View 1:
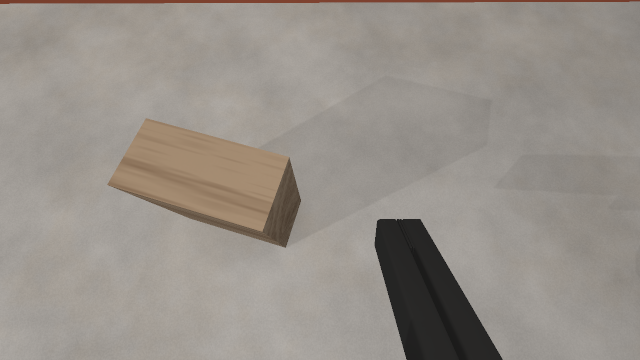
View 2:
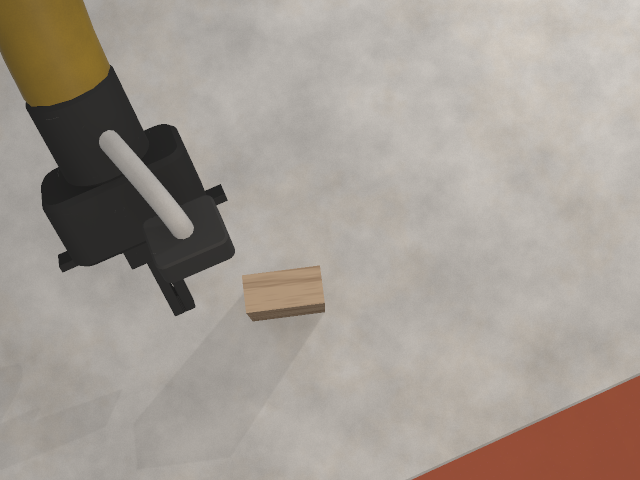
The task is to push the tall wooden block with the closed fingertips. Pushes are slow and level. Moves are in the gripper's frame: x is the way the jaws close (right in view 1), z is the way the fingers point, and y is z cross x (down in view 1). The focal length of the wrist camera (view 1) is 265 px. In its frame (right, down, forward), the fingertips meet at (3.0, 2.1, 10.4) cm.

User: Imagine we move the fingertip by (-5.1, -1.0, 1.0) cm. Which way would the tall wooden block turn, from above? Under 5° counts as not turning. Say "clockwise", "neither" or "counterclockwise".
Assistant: neither

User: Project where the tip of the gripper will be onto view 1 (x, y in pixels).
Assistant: (268, 198)

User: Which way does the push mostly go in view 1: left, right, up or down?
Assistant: left

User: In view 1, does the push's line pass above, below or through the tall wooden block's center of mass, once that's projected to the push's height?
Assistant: Through it

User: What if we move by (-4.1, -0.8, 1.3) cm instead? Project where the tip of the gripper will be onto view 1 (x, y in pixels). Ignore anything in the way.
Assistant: (293, 200)
